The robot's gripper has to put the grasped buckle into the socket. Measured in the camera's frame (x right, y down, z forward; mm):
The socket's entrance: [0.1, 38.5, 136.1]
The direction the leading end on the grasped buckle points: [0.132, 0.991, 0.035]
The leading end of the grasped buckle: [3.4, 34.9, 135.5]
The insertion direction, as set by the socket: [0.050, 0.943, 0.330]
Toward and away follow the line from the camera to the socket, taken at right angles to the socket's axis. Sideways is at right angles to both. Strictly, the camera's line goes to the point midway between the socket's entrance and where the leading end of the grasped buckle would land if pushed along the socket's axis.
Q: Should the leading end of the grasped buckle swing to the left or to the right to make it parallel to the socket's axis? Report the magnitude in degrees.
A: Left, 4.5°

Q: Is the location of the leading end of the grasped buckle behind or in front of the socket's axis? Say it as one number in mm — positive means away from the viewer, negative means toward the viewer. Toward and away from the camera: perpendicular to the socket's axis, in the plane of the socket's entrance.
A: 0.5

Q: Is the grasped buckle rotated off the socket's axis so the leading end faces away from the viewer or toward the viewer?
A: Toward

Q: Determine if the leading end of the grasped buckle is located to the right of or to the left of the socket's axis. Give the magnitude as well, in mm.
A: Right, 3.5 mm
